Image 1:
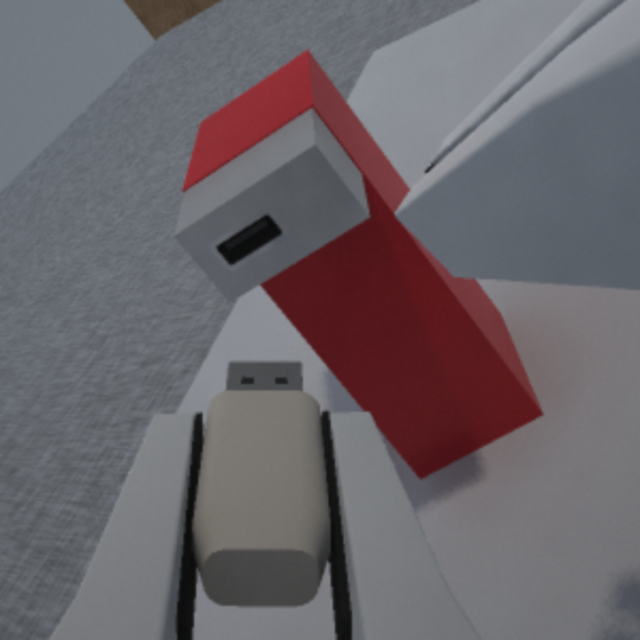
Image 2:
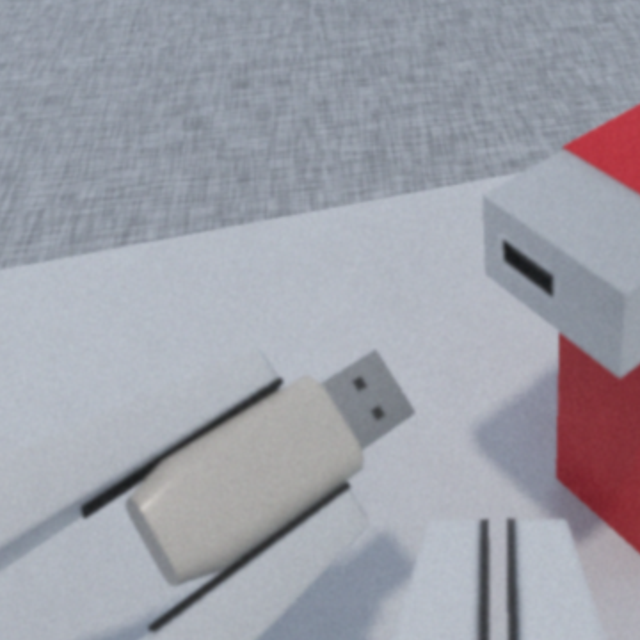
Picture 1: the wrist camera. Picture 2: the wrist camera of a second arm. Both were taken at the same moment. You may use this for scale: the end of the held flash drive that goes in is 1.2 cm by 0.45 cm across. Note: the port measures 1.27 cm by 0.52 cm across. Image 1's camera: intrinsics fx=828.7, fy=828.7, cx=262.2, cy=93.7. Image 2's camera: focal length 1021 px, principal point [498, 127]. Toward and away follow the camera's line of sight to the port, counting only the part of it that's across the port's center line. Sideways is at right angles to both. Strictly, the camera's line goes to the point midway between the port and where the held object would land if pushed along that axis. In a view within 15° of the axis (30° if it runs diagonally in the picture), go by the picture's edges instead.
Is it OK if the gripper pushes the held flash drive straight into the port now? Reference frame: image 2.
No. Swing the held flash drive's tail end 6 degrees away from the camera, pivoting on its leading end. Turn it 36 degrees counterclockwise, as seen from its tail end. Shift the held flash drive 4.1 mm up in the image and 8.9 mm toward the camera. Then guide it straight in.
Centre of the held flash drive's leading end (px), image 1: [264, 373]
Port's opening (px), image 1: [249, 240]
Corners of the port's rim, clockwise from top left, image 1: [214, 247], [268, 213], [283, 233], [230, 266]
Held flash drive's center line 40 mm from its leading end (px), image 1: [261, 562]
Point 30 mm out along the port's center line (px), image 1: [241, 334]
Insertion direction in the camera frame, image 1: [0.03, -0.33, 0.94]
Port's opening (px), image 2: [527, 267]
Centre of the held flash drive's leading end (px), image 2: [391, 384]
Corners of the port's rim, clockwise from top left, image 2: [502, 237], [554, 275], [553, 298], [503, 260]
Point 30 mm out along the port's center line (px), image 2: [383, 357]
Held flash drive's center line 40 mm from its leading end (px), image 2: [167, 531]
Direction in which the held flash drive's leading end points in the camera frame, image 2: [0.70, -0.35, 0.63]
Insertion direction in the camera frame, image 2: [0.75, -0.38, 0.54]
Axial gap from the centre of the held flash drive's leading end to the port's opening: 27.7 mm
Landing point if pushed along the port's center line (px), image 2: [518, 302]
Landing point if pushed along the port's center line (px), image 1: [268, 281]
